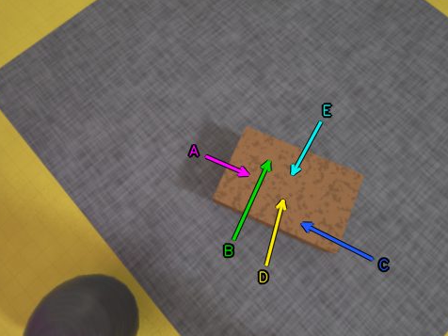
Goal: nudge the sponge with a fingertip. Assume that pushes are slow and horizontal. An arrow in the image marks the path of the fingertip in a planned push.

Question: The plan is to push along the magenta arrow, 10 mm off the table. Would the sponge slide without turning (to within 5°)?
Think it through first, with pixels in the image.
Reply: The push goes from [206, 156] to [247, 174].
In the image, it goes mostly right.
The center of mass is at [285, 189].
The push's line passes through the center of mass.
Pushing right, through the center of mass, slides it with almost no turn.
Answer: Yes
